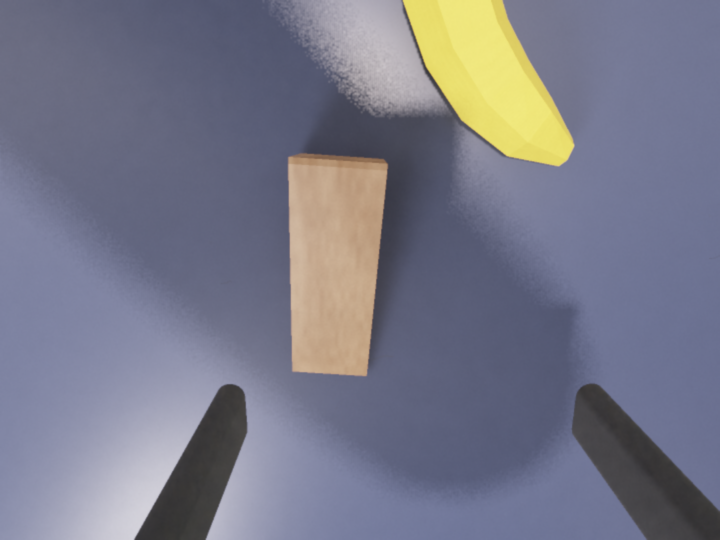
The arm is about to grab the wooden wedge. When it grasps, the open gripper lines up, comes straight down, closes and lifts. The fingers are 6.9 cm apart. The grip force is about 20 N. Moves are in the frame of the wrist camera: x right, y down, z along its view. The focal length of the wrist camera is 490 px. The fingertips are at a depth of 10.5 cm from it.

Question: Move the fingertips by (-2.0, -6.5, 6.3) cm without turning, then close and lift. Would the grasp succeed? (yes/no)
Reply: yes
